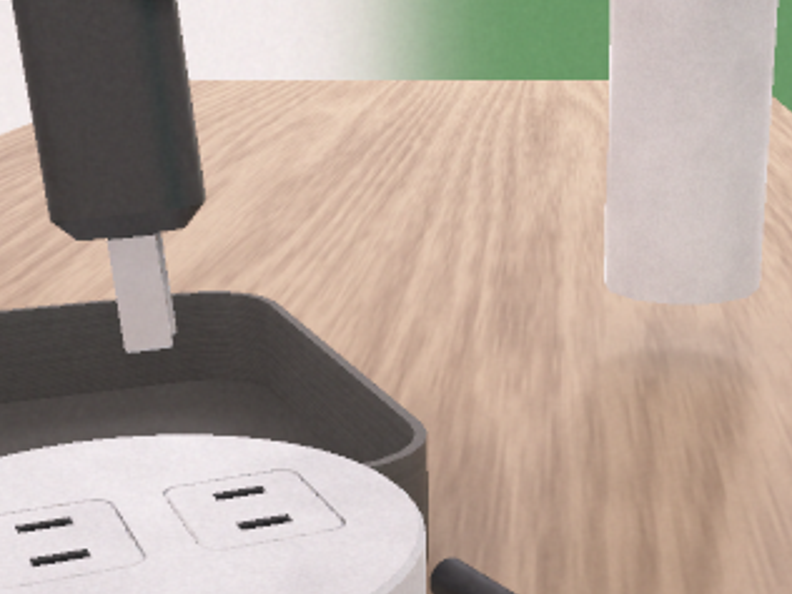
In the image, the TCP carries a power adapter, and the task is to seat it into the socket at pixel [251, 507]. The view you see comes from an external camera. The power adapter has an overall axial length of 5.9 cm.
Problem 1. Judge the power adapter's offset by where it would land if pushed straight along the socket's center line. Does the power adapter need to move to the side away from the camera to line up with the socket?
Yes

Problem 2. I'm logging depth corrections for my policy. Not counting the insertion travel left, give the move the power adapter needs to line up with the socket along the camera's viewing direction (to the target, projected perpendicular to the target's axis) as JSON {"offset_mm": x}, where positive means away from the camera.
{"offset_mm": 2.7}

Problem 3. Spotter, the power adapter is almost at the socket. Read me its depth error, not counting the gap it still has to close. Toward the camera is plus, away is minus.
+2.7 mm

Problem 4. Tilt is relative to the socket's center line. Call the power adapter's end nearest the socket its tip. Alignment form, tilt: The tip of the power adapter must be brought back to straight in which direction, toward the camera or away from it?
The tip must be brought back 7° away from the camera.

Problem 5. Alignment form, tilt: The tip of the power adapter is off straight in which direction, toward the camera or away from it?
The tip is off straight by 7° toward the camera.

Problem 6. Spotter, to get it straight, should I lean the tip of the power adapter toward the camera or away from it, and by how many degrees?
Away from the camera, 7°

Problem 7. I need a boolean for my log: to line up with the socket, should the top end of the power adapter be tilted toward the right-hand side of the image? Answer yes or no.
yes

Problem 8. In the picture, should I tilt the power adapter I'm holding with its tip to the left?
Yes

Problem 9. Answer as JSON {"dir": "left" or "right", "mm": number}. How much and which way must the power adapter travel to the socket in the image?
{"dir": "right", "mm": 12.4}

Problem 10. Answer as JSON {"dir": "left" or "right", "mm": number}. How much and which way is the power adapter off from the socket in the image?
{"dir": "left", "mm": 12.4}

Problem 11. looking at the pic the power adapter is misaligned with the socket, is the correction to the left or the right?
to the right
